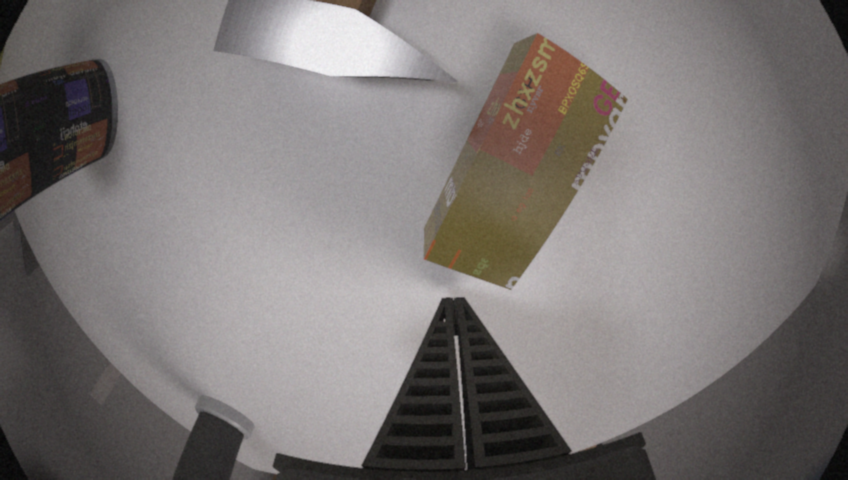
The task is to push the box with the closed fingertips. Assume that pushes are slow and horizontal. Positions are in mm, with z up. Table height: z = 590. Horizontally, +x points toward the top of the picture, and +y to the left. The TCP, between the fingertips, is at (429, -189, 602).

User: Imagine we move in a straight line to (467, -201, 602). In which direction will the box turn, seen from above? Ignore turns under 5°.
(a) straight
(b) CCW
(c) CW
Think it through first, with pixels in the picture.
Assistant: The push goes from (452, 303) to (483, 239).
In the picture, it goes mostly up.
The center of mass is at (518, 167).
The push's line passes through the center of mass.
Pushing up, through the center of mass, slides it with almost no turn.
Answer: a
